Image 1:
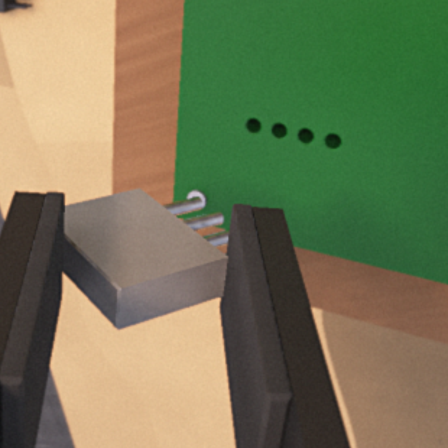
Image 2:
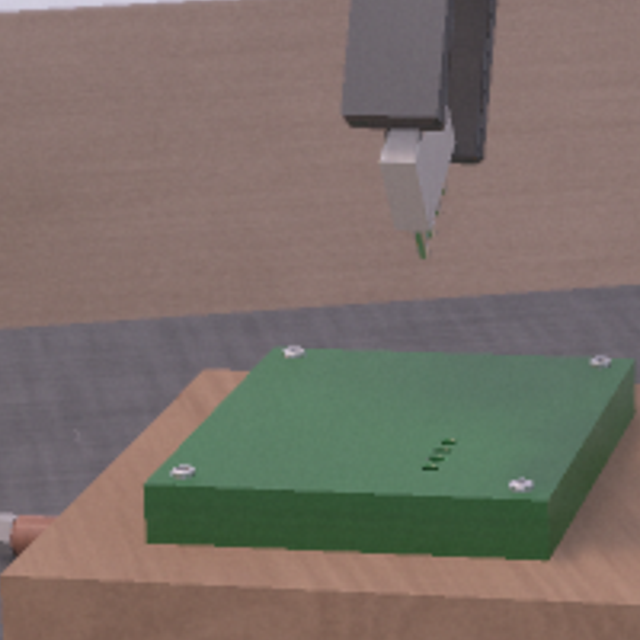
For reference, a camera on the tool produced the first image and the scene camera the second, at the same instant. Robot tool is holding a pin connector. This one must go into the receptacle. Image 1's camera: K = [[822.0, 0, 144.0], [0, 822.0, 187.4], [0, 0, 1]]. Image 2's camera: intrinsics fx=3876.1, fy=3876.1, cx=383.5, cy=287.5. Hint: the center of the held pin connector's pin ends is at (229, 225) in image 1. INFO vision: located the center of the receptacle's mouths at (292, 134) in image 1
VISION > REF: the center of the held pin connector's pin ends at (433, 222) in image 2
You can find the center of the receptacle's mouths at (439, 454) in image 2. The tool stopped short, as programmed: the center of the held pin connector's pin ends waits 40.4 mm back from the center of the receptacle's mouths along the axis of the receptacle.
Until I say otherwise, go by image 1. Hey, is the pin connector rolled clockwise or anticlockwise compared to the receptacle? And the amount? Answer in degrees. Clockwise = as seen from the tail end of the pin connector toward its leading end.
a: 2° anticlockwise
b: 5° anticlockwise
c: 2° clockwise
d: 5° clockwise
c
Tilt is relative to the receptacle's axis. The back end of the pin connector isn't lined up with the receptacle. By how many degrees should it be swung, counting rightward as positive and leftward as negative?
+32°
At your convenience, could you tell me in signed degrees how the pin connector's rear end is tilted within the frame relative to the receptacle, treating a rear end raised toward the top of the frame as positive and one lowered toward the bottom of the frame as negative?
+2°
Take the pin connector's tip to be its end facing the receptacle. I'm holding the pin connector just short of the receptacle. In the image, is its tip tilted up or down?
Down
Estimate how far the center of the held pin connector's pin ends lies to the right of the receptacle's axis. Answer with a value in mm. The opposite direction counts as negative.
2.3
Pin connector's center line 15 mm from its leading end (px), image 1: (142, 249)
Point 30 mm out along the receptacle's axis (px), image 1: (238, 196)
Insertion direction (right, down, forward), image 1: [0.43, -0.38, 0.82]
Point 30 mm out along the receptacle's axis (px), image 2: (434, 285)
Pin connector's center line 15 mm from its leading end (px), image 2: (419, 160)
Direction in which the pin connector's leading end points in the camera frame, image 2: [0.16, 0.68, 0.71]
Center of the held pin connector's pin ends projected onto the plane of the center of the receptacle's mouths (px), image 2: (440, 450)
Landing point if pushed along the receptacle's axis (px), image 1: (304, 134)
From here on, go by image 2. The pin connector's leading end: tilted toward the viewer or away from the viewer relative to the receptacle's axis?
Away
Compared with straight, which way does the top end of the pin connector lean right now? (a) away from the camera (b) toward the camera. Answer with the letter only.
b
